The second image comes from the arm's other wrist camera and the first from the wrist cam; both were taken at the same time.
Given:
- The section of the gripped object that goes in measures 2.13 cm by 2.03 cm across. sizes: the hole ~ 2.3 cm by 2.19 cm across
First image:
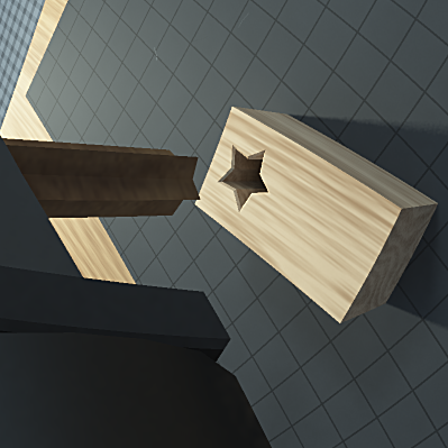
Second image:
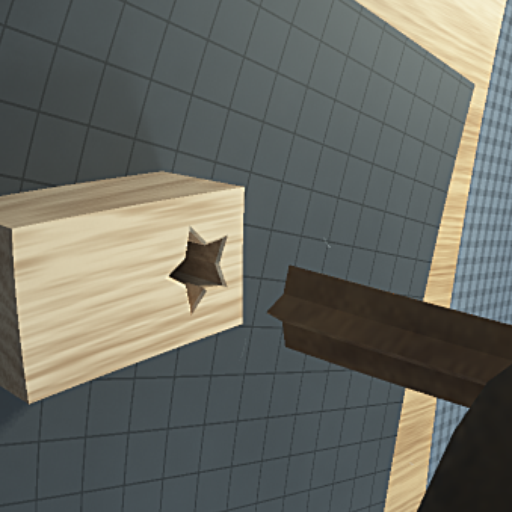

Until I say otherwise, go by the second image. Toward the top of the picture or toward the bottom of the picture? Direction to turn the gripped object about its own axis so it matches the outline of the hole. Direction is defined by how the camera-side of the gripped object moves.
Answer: down

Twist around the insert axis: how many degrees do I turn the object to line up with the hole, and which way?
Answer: 2°, counterclockwise

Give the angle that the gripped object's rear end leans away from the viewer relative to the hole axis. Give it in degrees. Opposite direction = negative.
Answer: 0

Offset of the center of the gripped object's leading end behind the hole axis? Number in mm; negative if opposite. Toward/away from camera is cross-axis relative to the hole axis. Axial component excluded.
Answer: -3.7

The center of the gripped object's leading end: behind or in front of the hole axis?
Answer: in front

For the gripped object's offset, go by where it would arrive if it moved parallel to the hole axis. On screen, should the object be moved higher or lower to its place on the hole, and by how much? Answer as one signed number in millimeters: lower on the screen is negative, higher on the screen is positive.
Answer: +1.9 mm

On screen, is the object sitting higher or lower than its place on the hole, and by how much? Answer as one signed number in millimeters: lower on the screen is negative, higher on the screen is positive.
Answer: -1.9 mm

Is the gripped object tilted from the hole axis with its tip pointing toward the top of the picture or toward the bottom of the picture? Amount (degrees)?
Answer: 1° up
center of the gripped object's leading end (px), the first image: (178, 181)
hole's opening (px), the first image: (244, 176)
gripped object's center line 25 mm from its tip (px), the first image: (121, 180)
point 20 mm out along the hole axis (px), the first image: (211, 176)
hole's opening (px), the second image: (200, 268)
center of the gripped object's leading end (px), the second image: (295, 303)
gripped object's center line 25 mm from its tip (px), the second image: (373, 327)
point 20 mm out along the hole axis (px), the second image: (248, 282)
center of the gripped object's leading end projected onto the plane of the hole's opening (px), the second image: (190, 272)
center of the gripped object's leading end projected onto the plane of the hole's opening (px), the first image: (252, 181)
